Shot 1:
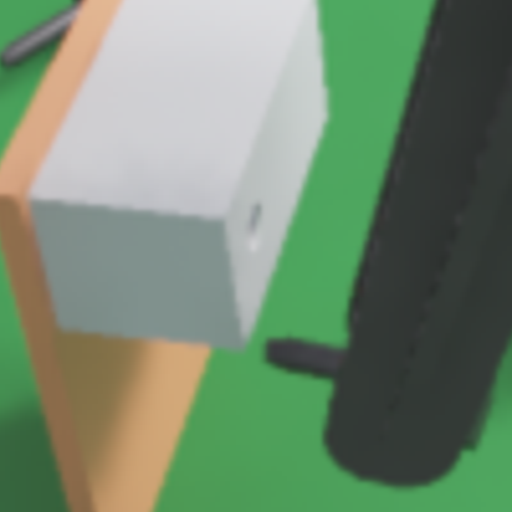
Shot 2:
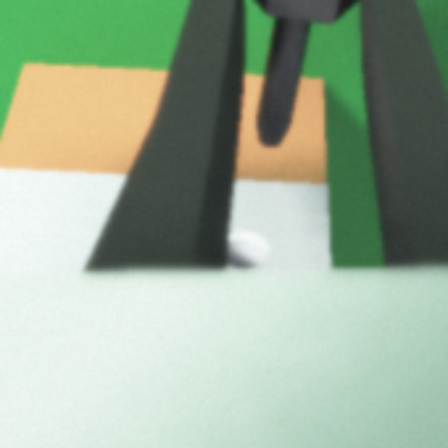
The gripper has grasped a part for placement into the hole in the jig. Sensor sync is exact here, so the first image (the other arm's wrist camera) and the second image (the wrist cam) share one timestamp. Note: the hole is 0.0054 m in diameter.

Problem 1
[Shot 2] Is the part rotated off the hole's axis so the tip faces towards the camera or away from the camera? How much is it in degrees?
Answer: 0 degrees

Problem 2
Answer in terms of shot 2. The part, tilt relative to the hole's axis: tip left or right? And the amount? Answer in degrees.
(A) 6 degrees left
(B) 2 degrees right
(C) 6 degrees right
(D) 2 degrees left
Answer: A

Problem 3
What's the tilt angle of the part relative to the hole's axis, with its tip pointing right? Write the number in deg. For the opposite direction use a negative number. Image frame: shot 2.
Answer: -6

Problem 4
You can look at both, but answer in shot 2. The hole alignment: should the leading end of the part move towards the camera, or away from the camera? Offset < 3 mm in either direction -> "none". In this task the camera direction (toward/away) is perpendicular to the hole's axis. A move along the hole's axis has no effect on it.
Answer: towards
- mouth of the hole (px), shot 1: [255, 226]
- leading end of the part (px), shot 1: [267, 349]
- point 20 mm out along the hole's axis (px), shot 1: [403, 243]
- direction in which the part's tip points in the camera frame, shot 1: [-0.96, -0.17, 0.24]
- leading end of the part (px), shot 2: [269, 139]
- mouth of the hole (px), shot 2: [242, 250]
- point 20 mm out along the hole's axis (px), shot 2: [251, 116]
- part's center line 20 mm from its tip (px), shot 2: [293, 16]
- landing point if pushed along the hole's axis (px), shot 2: [269, 141]
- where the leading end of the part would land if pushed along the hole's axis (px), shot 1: [264, 349]

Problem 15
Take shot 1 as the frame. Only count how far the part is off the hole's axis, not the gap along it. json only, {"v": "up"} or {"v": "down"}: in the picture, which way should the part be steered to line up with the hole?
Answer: {"v": "up"}

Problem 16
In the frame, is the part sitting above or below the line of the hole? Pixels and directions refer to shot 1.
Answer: Below
